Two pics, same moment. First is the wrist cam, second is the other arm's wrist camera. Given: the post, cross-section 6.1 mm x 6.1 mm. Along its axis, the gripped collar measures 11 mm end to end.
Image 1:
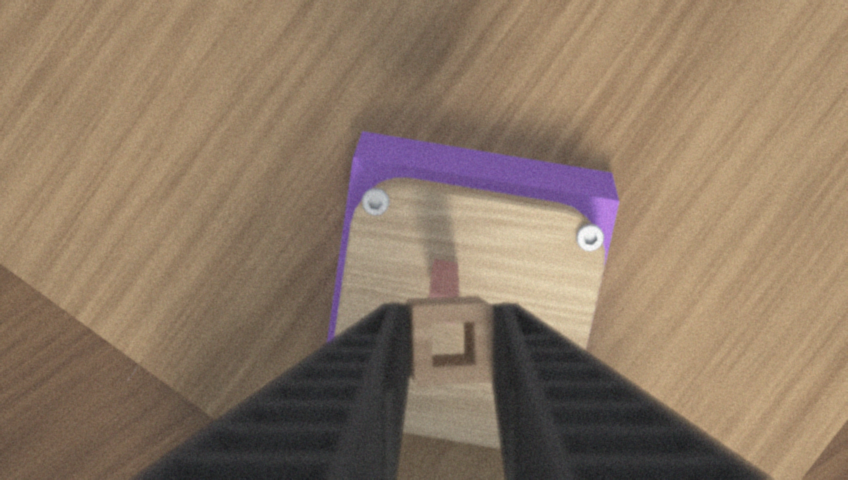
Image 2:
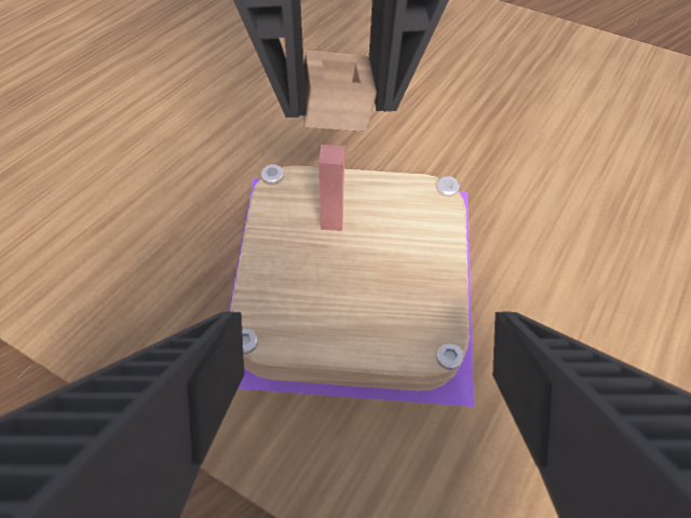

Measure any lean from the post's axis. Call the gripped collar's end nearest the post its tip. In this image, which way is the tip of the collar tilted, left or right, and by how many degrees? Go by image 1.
Left, 10 degrees

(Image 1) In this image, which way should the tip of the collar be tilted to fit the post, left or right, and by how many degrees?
Right, 10 degrees

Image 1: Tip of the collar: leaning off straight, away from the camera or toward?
Away

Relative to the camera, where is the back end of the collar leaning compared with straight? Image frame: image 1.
Toward the camera

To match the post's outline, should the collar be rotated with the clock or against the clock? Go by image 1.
with

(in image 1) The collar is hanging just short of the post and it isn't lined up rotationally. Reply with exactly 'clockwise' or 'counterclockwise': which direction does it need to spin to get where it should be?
clockwise

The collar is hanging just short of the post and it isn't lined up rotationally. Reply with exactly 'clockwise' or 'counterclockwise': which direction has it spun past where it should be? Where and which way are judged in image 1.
counterclockwise
